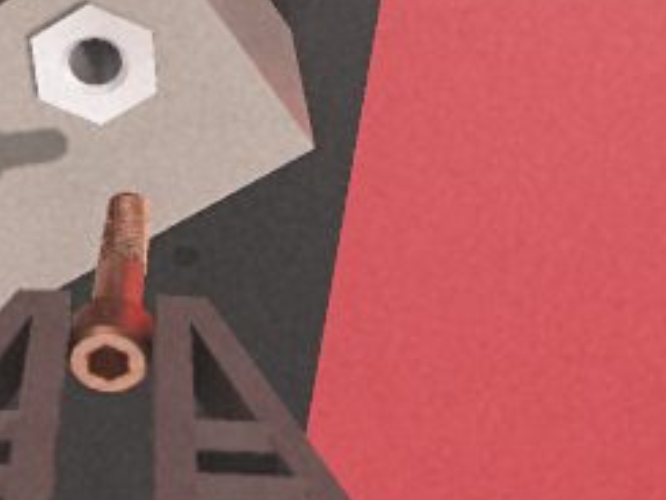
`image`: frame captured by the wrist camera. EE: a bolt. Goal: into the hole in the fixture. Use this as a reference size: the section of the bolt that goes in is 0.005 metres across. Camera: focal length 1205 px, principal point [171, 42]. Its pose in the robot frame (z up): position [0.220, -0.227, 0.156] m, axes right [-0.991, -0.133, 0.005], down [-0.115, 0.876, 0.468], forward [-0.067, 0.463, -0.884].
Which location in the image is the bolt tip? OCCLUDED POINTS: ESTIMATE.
[129, 208]
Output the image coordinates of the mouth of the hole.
[94, 65]
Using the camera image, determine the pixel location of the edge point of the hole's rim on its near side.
[96, 42]
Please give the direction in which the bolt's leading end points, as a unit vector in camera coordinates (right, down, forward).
[0.05, -0.45, 0.89]
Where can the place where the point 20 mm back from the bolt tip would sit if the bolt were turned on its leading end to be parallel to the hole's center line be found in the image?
[124, 333]
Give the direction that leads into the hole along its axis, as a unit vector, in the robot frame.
[0.00, 0.00, -1.00]
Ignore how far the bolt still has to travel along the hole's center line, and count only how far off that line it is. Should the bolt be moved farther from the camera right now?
No
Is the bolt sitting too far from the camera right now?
Yes
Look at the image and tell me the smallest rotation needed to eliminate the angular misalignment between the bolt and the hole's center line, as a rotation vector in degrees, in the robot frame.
[0, -3, 0]
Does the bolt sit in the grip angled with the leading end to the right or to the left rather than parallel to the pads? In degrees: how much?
Right, 3°
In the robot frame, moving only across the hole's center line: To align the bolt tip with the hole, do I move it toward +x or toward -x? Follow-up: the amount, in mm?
+x, 6 mm
